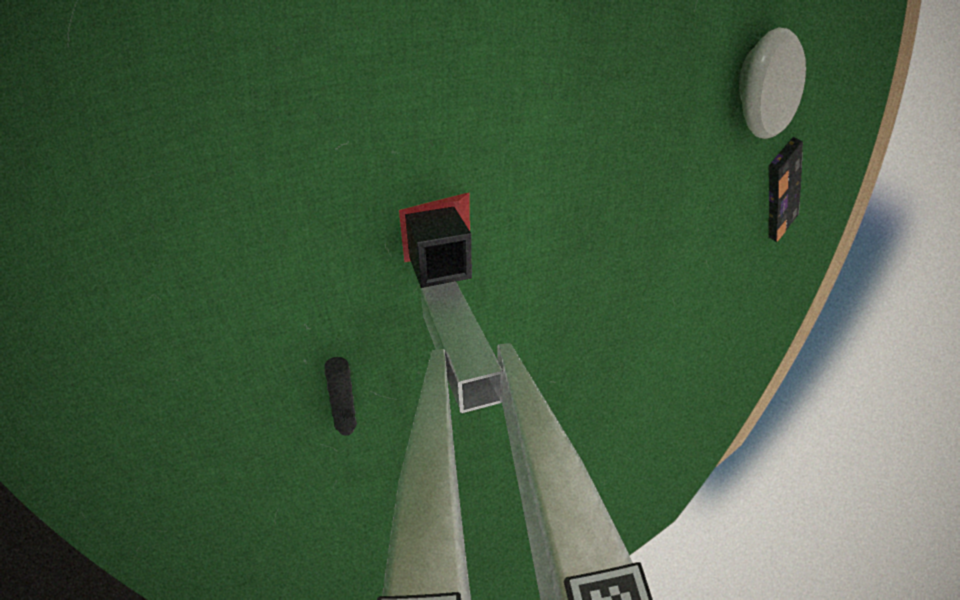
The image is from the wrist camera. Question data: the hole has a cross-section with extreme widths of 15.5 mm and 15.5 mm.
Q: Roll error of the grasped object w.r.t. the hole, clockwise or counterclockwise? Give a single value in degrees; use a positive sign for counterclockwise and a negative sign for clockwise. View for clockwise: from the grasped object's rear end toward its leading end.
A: 0
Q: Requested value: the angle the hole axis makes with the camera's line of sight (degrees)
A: 36
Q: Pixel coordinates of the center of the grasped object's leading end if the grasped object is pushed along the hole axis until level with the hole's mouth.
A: (435, 290)
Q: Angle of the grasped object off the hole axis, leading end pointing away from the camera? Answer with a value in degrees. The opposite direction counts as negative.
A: +2
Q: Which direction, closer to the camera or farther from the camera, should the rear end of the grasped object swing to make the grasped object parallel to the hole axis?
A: farther
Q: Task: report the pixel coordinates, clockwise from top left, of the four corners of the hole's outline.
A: (425, 248), (463, 241), (464, 274), (428, 281)
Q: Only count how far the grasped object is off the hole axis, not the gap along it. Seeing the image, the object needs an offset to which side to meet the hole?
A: The right
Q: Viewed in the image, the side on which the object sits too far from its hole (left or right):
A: Left
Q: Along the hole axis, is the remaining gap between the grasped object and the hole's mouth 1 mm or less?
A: no
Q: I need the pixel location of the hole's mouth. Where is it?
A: (445, 261)
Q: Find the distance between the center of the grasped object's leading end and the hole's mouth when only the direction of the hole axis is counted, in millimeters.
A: 7.1
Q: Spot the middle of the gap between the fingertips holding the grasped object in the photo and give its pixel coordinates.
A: (471, 362)
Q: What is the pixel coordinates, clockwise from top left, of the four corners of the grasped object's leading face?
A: (420, 288), (456, 281), (458, 311), (423, 318)
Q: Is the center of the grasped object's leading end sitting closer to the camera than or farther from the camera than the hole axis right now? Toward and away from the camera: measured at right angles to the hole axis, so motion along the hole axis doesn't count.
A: farther
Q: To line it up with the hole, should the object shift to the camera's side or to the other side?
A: the camera's side
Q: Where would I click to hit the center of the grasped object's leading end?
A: (439, 300)
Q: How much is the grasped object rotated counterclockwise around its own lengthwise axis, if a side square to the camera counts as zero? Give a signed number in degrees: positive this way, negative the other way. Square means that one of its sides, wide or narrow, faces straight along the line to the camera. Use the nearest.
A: -15
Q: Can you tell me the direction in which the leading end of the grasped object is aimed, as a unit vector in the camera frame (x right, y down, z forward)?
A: [-0.32, -0.55, 0.77]
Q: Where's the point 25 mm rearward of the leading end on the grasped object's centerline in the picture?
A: (457, 338)
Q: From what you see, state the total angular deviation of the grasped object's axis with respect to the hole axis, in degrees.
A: 2
